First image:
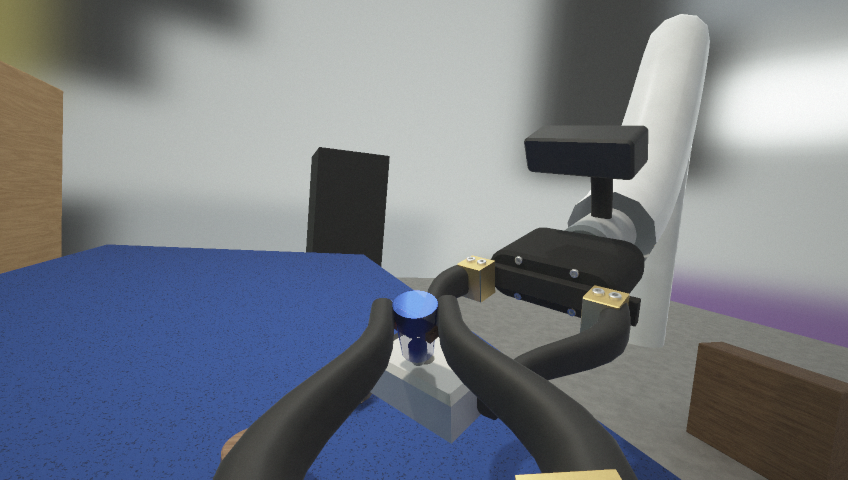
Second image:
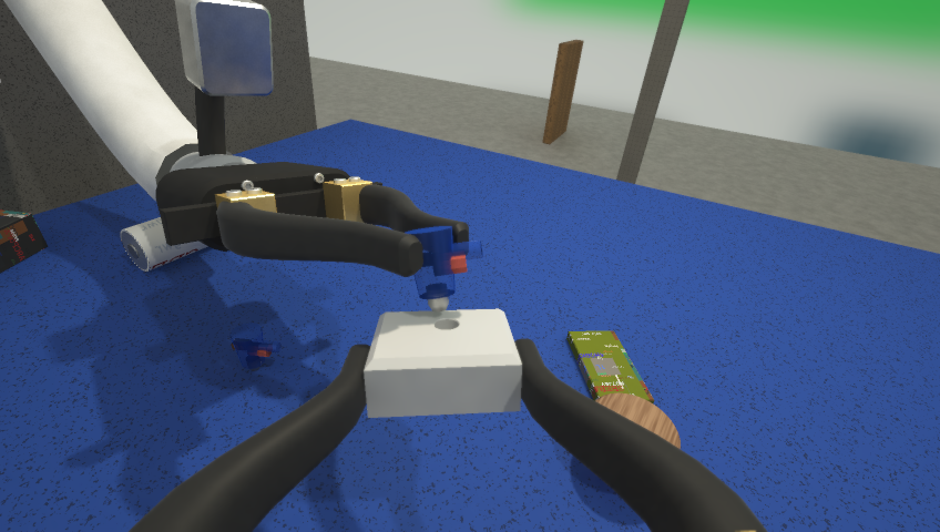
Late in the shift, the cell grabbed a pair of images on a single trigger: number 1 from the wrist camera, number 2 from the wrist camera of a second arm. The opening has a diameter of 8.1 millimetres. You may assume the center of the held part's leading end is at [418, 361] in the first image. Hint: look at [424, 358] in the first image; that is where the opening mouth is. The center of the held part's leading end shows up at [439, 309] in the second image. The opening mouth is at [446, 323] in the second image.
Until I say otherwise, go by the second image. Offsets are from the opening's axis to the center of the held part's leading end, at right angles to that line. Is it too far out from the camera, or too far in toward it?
Too far out from the camera, 5.7 mm.
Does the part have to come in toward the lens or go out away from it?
in
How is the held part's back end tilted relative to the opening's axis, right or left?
left
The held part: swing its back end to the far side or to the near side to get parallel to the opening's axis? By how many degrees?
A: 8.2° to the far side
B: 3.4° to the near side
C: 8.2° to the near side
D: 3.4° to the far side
C
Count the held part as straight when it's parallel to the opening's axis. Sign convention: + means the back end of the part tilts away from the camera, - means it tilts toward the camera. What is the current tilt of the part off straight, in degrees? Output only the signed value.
+8.2
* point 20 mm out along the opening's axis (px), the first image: [422, 312]
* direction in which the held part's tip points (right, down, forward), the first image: [0.04, 0.88, 0.47]
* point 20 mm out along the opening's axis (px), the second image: [445, 265]
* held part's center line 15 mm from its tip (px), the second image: [433, 266]
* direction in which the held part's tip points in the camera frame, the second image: [0.13, 0.97, 0.19]
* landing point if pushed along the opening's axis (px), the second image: [439, 316]
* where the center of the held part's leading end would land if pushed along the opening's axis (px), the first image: [418, 367]
